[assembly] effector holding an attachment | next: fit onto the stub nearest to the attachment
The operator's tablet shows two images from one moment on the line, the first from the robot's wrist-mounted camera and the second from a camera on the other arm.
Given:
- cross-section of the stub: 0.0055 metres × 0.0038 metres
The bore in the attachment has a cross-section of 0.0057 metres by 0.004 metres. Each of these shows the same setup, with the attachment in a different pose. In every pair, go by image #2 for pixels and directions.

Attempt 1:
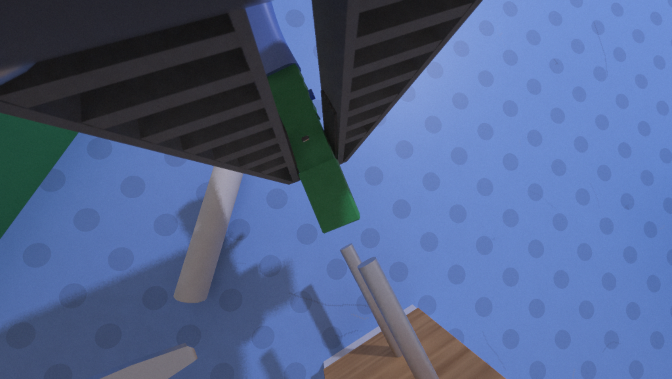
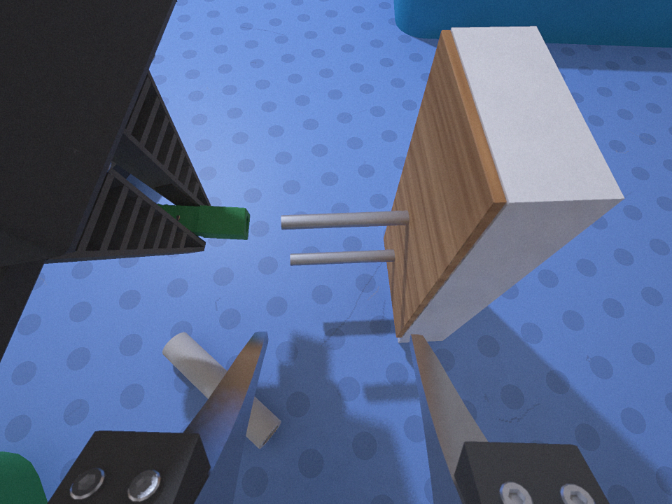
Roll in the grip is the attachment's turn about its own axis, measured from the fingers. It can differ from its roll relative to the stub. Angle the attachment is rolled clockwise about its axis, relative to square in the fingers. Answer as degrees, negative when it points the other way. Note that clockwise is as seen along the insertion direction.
15
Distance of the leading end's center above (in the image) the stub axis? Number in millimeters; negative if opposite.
0
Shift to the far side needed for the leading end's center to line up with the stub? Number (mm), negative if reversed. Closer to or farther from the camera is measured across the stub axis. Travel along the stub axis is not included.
2
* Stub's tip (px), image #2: [281, 222]

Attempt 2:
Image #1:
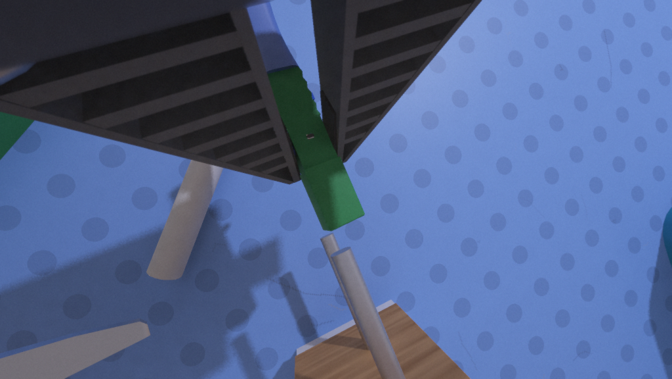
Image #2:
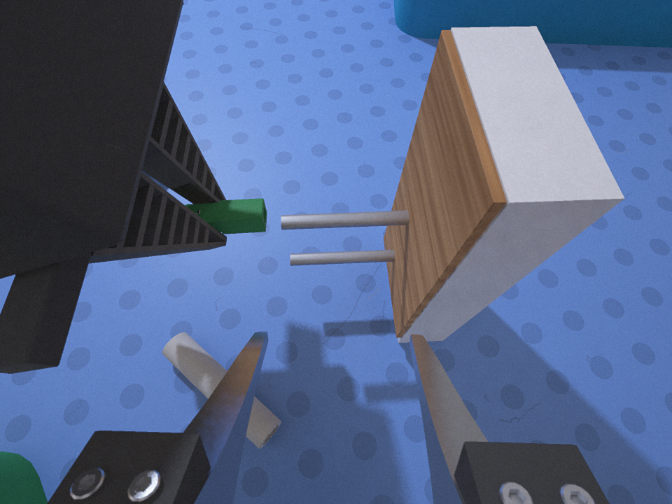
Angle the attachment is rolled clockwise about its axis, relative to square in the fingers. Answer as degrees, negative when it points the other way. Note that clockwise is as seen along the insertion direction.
-8
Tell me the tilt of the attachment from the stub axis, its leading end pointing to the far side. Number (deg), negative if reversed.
0
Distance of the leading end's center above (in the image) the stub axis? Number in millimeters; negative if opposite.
3
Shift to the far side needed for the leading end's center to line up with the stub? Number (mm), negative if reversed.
-2
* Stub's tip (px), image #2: [281, 222]

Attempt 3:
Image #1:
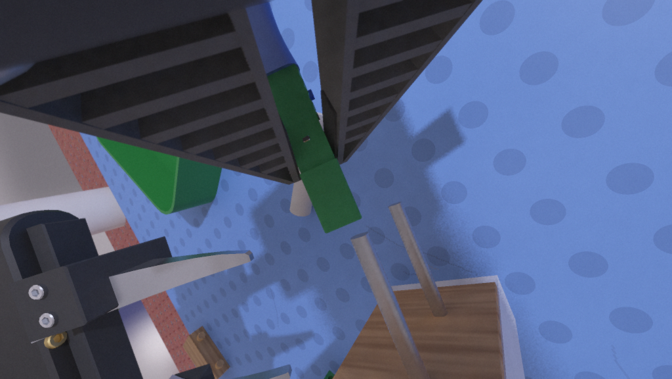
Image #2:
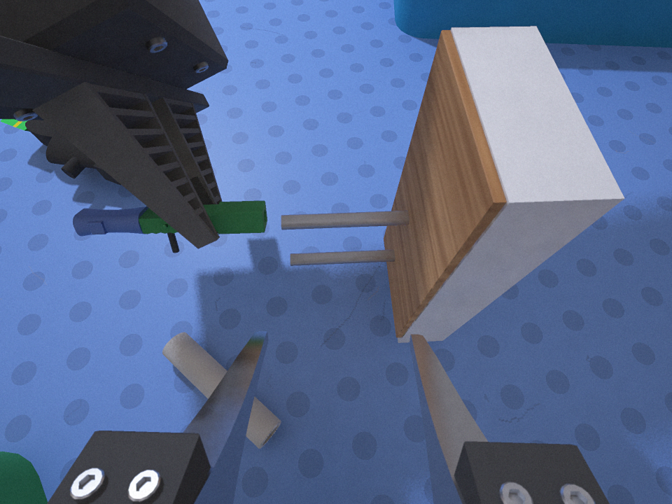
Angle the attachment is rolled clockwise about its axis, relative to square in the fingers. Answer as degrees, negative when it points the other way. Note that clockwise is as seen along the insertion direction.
12
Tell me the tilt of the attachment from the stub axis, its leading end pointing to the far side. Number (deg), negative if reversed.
1
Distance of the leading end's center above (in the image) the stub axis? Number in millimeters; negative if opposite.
2
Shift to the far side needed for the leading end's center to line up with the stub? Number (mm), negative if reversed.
4
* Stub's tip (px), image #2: [281, 222]

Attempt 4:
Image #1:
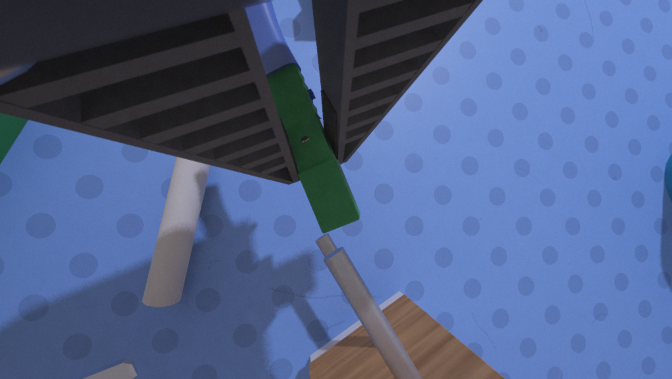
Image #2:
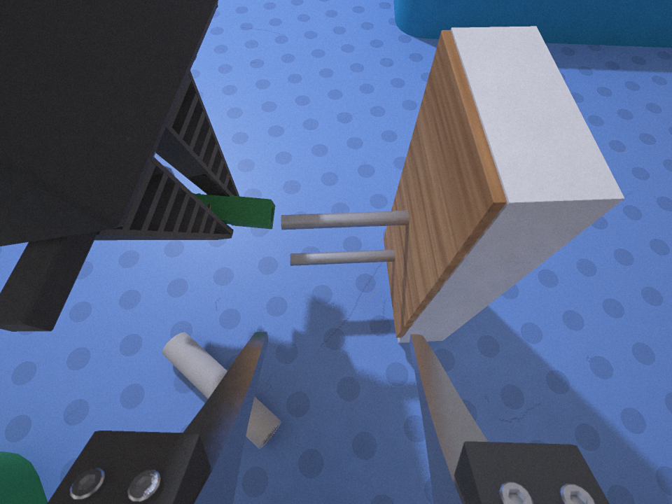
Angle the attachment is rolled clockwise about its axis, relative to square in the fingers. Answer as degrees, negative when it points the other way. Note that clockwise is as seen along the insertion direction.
18
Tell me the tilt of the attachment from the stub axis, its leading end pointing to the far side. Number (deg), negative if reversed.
-4
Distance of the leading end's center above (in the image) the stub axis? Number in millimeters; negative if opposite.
3
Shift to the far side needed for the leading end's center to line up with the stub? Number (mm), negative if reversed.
-6
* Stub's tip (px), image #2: [281, 222]

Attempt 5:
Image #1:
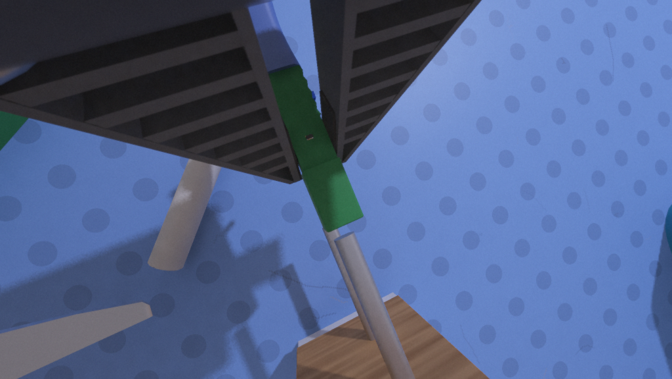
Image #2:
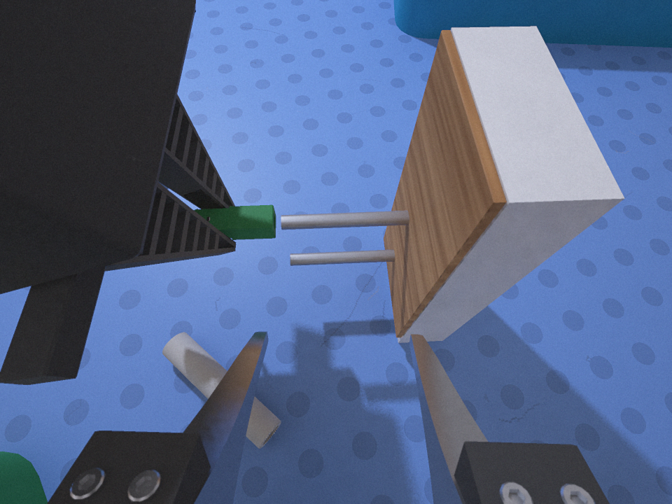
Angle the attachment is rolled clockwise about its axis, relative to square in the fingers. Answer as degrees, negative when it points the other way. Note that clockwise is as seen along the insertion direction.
-1
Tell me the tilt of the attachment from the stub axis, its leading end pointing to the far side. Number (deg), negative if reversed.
0
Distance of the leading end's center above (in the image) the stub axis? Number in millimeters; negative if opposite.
0
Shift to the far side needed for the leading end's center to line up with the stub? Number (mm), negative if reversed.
-2
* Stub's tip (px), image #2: [281, 222]
